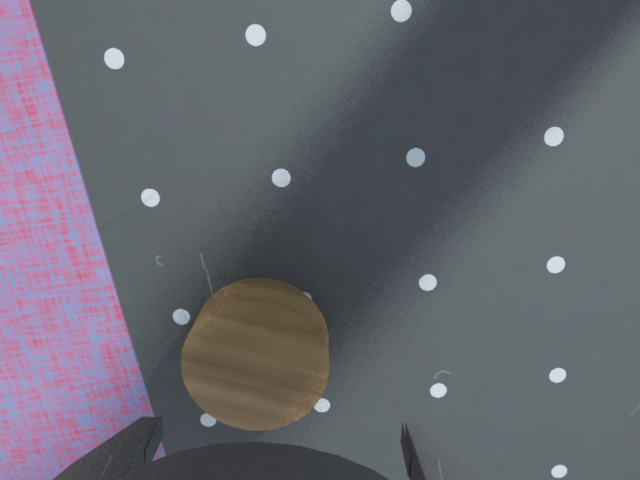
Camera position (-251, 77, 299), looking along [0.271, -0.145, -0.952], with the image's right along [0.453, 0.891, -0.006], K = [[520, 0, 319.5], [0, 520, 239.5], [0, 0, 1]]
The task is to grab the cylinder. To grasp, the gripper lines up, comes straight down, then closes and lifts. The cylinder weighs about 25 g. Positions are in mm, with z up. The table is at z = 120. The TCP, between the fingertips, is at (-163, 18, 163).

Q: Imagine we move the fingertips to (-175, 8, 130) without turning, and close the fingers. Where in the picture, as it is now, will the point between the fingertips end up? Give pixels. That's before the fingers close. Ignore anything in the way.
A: (249, 353)

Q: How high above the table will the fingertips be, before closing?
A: 10 mm

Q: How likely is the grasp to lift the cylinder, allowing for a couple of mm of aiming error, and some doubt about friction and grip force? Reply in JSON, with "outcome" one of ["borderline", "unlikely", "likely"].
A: {"outcome": "likely"}
